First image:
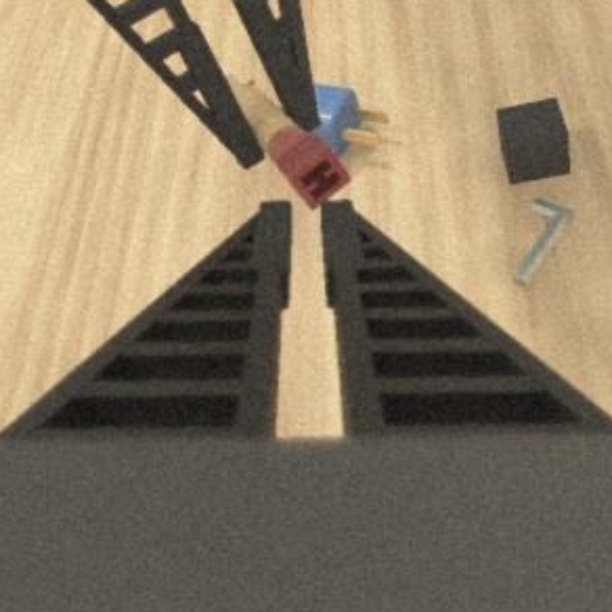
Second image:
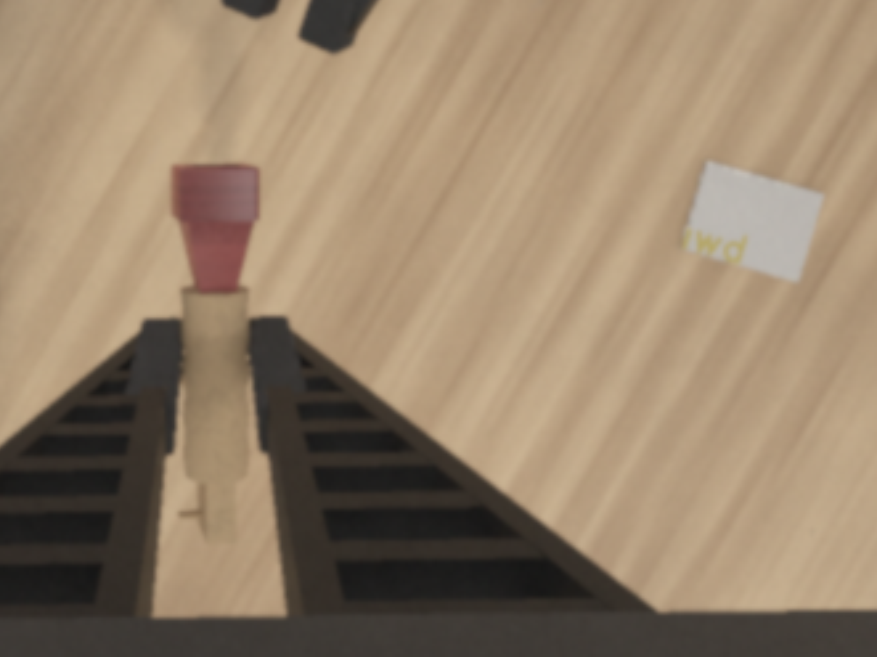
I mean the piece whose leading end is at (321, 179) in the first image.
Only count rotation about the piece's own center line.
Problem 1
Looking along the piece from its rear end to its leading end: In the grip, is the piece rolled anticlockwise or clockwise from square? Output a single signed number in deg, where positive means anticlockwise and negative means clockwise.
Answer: -9
